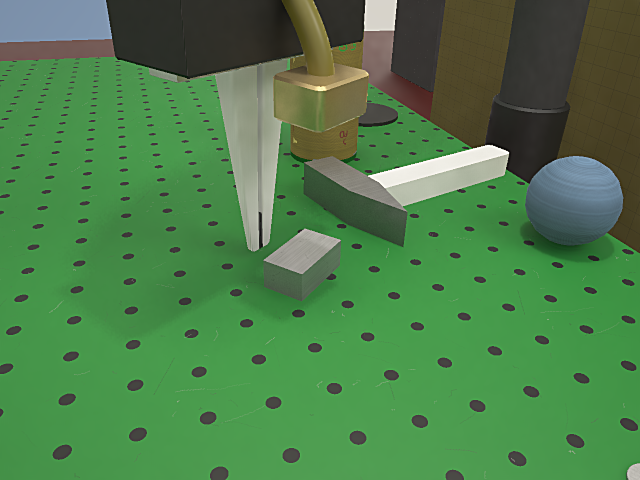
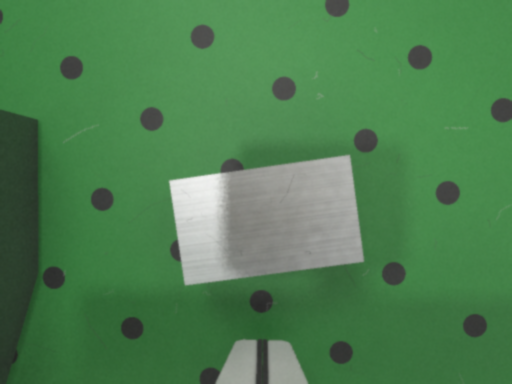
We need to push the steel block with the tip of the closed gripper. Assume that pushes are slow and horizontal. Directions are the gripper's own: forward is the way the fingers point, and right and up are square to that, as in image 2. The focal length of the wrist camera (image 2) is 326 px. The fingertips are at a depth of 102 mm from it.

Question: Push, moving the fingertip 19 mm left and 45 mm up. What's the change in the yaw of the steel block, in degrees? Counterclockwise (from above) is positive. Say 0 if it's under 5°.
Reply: -43
